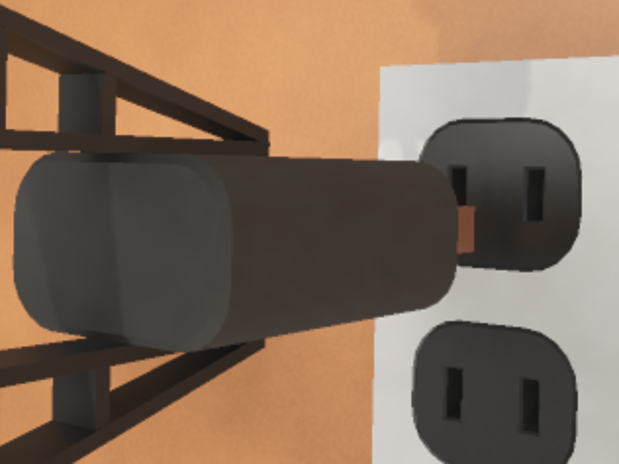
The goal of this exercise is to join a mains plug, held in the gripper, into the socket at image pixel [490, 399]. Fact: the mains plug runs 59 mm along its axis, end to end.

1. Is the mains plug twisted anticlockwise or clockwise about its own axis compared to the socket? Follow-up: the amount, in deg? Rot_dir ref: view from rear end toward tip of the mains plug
0°
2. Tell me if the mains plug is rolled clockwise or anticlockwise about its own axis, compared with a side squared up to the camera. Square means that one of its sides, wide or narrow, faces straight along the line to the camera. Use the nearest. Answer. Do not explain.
Clockwise
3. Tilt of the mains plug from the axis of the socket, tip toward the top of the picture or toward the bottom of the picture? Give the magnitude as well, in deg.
0°
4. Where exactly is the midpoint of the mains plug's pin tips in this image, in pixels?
(432, 226)
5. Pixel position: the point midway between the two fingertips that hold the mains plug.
(251, 237)
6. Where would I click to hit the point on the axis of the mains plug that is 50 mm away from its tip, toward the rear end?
(173, 243)
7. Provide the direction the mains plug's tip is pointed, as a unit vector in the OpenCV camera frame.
[0.56, 0.01, 0.83]
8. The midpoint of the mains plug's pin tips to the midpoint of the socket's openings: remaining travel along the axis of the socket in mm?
6.9 mm
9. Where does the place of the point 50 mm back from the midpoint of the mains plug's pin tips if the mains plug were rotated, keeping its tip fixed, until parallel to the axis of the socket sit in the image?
(173, 243)
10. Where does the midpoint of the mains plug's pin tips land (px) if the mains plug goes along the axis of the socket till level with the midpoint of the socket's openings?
(457, 224)
